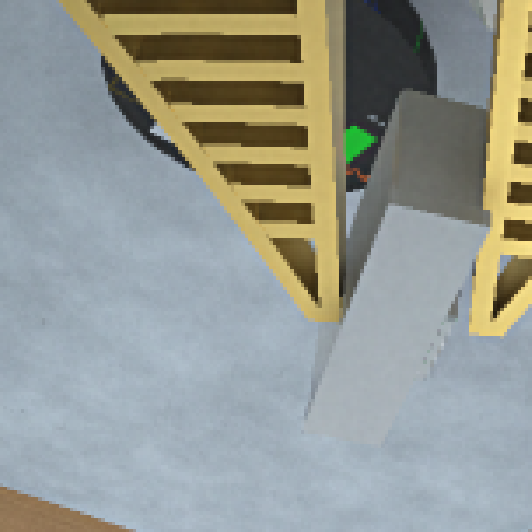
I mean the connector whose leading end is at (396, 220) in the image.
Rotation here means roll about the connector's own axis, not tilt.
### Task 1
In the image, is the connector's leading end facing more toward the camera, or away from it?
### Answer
away
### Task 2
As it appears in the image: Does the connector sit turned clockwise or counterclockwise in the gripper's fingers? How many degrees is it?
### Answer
clockwise, 13°
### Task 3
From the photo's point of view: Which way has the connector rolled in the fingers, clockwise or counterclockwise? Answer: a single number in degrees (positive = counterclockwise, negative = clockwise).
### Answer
-13
